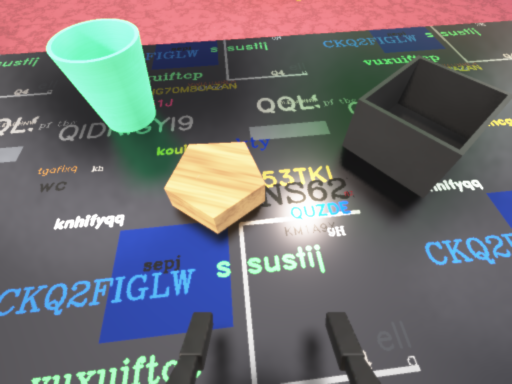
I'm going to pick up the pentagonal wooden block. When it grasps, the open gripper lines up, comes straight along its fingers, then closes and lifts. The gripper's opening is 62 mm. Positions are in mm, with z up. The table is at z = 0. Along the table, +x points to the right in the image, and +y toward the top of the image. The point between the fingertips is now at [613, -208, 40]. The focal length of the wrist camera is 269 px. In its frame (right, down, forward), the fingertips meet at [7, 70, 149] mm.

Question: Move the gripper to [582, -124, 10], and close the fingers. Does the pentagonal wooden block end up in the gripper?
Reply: No

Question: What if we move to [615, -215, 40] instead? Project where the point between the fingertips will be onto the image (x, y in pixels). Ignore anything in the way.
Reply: [273, 333]

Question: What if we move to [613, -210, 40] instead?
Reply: [269, 322]

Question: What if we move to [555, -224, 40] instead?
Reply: [159, 352]

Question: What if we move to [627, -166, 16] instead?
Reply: [285, 260]

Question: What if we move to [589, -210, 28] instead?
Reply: [228, 327]

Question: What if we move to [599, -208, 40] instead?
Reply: [243, 319]

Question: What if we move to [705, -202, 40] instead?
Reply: [431, 307]
